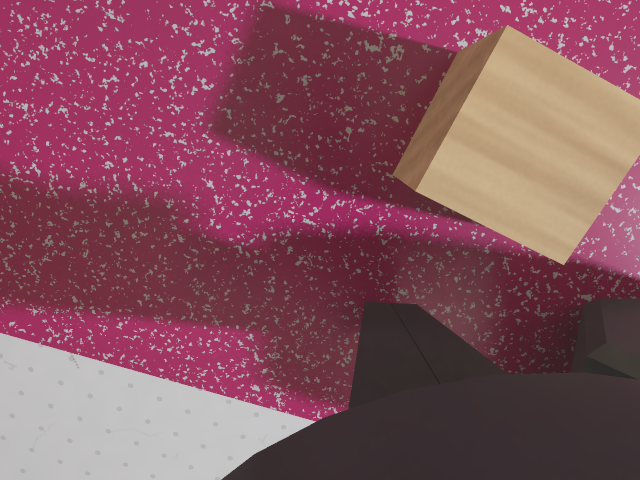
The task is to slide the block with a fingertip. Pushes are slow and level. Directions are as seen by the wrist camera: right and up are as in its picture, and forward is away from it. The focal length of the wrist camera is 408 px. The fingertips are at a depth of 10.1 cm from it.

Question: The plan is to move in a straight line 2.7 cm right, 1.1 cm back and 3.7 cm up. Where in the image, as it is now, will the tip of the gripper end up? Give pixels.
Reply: (520, 174)

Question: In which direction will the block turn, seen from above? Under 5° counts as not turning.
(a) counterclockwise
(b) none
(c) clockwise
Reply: a

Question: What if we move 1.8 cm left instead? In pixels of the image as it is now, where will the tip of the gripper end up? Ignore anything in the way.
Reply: (315, 332)

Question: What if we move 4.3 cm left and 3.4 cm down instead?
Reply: (213, 468)
